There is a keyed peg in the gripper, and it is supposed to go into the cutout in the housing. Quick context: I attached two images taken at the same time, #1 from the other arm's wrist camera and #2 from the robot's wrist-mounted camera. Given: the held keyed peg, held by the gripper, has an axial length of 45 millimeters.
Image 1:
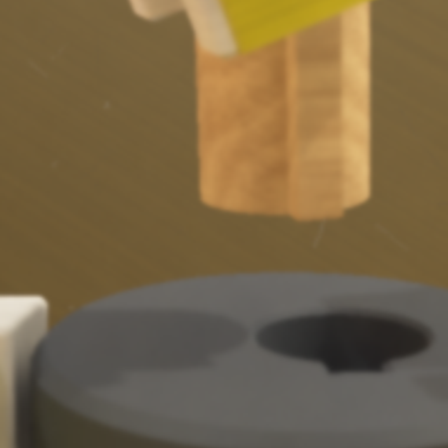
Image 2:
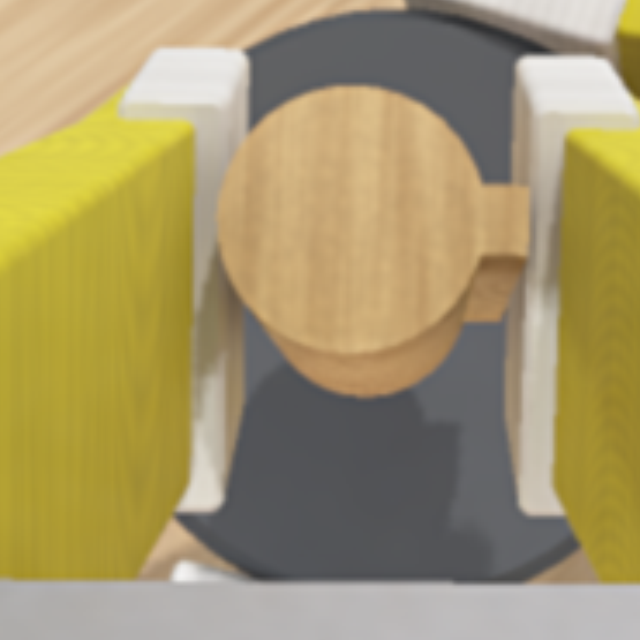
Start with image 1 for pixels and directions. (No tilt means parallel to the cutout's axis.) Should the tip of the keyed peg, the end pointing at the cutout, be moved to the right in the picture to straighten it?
No
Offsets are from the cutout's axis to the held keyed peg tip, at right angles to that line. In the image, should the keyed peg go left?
No
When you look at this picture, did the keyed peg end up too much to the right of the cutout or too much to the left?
left
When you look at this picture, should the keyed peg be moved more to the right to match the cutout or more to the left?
right
